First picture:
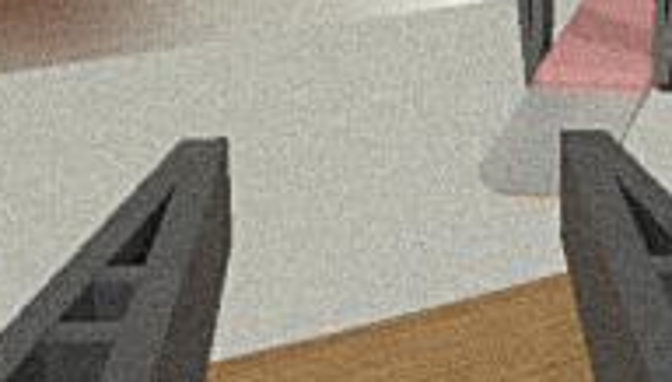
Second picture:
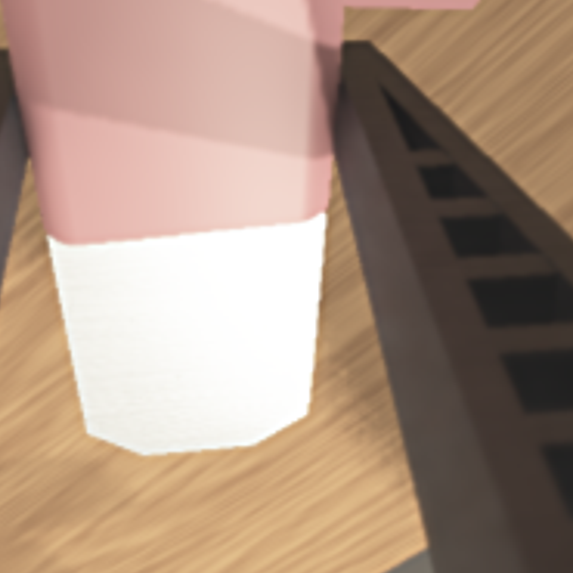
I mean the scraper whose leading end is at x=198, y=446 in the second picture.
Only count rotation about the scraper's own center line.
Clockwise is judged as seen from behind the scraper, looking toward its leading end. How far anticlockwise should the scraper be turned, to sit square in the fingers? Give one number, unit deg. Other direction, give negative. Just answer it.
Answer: -4
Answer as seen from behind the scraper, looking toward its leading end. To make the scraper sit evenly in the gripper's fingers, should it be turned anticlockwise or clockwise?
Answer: clockwise
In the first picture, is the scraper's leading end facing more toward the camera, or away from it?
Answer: toward
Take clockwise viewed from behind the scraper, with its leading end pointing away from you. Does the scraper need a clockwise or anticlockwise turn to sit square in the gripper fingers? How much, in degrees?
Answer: 4° clockwise
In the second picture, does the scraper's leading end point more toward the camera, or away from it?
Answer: away
